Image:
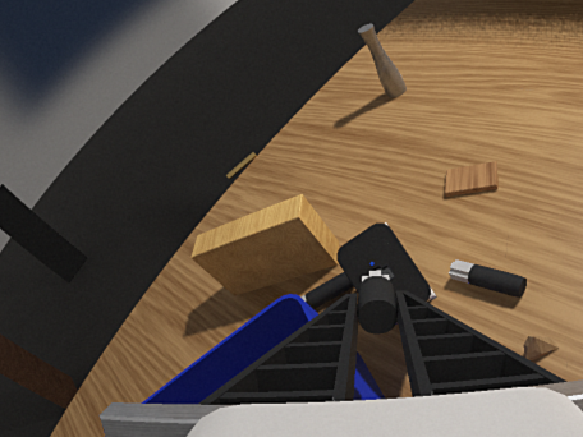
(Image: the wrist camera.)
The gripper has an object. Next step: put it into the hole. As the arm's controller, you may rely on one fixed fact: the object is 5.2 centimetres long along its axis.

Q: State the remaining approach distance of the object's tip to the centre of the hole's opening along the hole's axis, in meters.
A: Hard to tell from nearly end-on: roughly 0.0270 to 0.0530 m. A look from the side would help.
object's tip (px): [375, 282]
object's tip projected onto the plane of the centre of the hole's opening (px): [382, 285]
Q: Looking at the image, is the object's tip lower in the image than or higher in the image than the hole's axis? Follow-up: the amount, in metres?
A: lower, 0.0045 m
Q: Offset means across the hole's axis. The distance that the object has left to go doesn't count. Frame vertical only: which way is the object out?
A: Toward the bottom
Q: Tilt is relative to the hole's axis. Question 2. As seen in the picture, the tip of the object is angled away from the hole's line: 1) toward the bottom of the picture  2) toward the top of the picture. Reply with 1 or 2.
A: 2
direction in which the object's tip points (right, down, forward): [-0.04, -0.20, 0.98]
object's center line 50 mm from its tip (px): [377, 315]
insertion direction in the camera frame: [0.05, 0.05, 1.00]
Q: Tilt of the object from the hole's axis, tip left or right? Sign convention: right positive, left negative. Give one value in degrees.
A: -6
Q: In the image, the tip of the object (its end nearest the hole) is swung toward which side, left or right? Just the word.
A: left
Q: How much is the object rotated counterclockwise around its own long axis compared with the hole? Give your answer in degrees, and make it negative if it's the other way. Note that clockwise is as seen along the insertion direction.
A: -31
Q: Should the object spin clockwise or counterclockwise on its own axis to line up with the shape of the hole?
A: counterclockwise
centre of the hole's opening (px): [381, 276]
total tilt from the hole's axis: 16°
